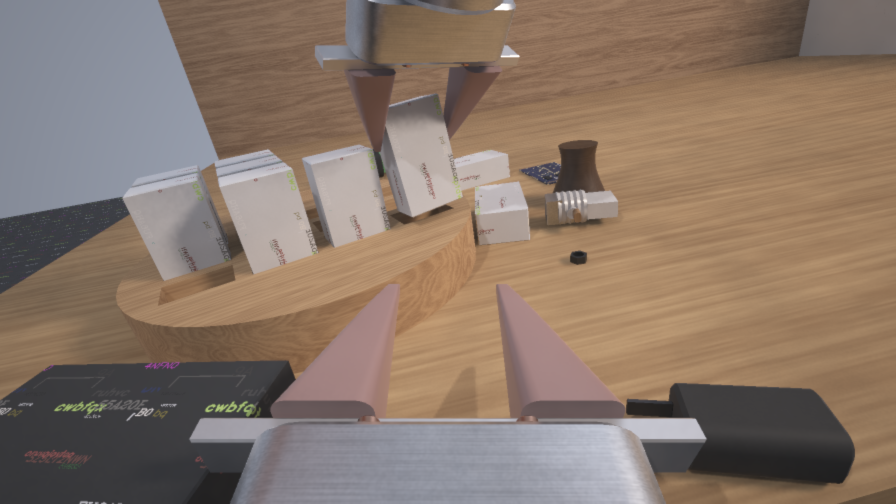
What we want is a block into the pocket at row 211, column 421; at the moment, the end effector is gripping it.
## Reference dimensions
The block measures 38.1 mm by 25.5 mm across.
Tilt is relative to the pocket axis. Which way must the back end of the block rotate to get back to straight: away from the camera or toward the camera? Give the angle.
Toward the camera, 2.6°
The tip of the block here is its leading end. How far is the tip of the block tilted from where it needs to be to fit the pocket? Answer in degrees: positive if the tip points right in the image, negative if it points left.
+5.4°
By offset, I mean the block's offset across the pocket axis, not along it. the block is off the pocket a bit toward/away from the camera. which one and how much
toward, 13 mm
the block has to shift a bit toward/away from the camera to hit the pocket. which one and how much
away, 13 mm
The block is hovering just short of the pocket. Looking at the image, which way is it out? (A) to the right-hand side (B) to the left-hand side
A
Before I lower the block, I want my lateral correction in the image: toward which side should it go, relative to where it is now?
The left.
